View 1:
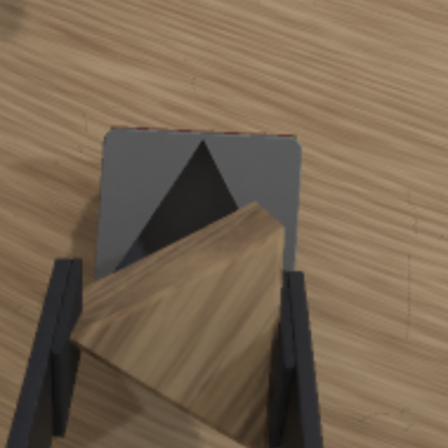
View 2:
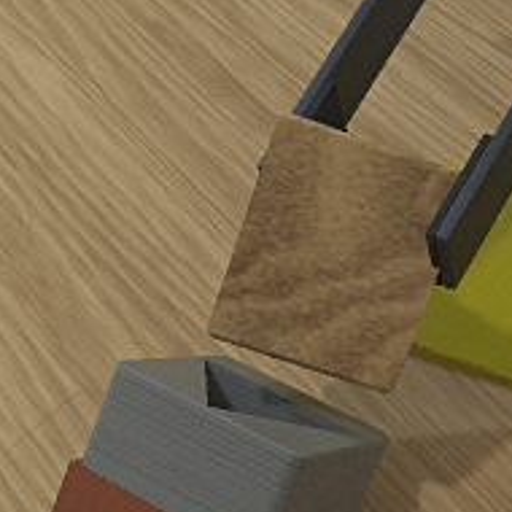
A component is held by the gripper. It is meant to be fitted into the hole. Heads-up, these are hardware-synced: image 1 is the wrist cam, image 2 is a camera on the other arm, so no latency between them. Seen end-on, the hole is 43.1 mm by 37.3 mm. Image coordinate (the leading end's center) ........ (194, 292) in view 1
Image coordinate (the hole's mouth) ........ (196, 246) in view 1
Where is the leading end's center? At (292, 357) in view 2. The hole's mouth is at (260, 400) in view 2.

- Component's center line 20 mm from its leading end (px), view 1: (198, 311)
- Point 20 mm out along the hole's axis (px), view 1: (195, 256)
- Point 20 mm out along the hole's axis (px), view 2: (294, 313)
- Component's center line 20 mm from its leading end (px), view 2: (323, 270)
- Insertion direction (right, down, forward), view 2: [-0.35, 0.91, 0.24]
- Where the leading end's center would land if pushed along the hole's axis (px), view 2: (276, 397)
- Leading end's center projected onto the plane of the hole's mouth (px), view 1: (195, 285)
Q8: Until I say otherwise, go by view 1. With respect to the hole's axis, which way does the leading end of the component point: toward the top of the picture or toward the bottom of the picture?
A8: Up
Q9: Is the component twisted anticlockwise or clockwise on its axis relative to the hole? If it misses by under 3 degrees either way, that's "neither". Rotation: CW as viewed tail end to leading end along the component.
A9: Clockwise
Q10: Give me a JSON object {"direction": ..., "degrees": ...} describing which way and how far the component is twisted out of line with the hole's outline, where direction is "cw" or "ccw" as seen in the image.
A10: {"direction": "cw", "degrees": 29}
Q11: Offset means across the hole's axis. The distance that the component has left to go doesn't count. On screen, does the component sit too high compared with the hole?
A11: No
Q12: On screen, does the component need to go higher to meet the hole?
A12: Yes
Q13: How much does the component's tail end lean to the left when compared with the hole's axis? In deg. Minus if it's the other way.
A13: -3
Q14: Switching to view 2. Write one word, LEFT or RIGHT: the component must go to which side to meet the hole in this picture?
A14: LEFT
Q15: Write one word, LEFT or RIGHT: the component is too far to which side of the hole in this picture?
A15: RIGHT
